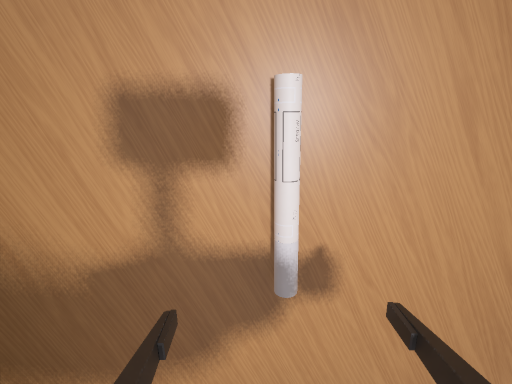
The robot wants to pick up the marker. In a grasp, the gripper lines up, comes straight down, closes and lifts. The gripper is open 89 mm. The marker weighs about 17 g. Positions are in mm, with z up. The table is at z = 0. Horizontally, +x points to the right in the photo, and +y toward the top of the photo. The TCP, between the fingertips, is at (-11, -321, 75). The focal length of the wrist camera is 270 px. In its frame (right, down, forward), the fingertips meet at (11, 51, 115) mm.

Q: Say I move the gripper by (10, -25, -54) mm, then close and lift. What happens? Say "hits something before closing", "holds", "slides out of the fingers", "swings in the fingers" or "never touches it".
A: never touches it

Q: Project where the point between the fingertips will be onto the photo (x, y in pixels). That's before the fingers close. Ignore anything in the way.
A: (286, 286)

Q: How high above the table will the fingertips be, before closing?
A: 21 mm

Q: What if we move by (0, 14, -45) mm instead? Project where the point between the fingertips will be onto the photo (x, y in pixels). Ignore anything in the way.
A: (273, 236)

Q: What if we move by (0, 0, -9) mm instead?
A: (280, 299)
